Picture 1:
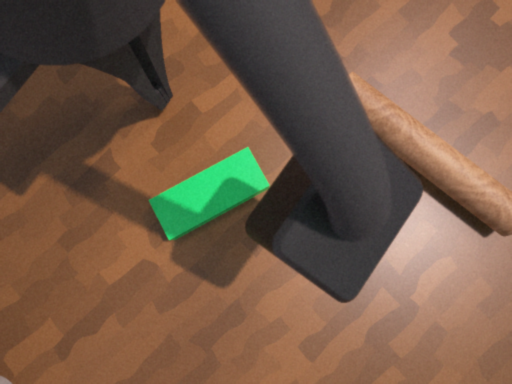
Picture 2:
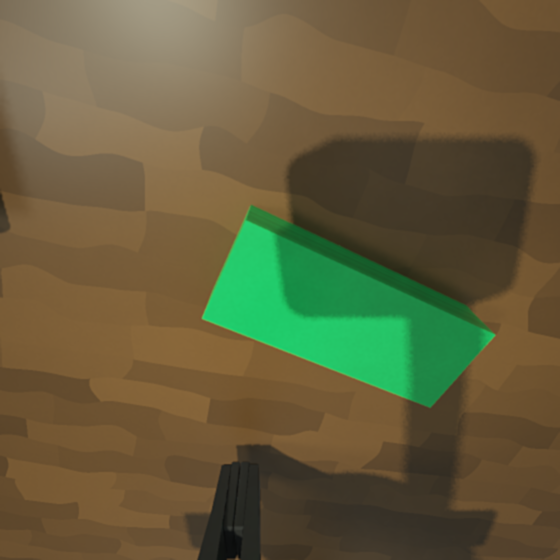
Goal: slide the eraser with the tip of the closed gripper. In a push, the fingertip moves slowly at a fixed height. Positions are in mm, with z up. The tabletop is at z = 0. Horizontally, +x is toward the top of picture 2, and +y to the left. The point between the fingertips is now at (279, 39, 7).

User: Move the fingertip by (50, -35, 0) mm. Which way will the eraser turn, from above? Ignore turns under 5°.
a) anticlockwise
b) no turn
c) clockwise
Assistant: a
